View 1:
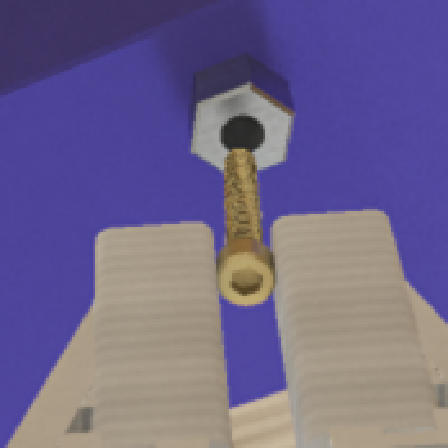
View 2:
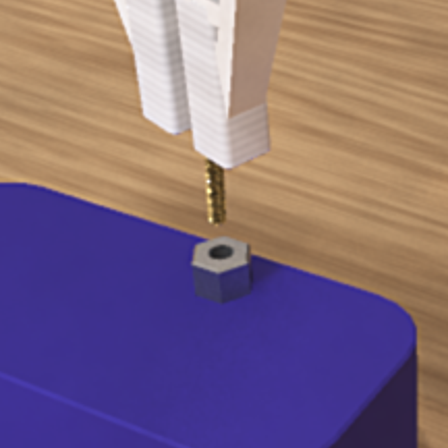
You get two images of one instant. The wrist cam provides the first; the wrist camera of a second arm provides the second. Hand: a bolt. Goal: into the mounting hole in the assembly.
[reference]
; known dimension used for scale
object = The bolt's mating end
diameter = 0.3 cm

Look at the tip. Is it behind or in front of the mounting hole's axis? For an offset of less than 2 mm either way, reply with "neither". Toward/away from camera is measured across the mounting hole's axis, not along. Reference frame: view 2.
neither

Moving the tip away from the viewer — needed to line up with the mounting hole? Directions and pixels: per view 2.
No

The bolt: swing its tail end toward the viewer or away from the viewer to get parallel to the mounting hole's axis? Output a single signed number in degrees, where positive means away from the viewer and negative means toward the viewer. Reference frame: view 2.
-4

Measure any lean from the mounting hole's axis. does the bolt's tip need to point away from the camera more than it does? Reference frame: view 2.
yes
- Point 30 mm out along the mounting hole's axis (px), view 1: (270, 334)
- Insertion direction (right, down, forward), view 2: [0.02, 0.80, 0.60]
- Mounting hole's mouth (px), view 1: (242, 134)

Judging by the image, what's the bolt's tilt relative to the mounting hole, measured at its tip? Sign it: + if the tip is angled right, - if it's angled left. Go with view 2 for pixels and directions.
-3°
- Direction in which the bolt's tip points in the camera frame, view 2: [-0.01, 0.85, 0.53]
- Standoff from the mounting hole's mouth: 0.5 cm
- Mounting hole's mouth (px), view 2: (221, 252)
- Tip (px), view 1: (240, 163)
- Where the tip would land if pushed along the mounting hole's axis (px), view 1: (236, 132)
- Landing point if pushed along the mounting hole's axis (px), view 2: (220, 250)
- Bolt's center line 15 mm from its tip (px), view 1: (244, 246)
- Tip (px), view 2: (217, 221)
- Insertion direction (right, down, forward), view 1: [-0.02, -0.52, 0.85]
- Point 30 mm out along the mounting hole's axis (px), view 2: (203, 83)
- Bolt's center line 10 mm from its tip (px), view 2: (214, 164)
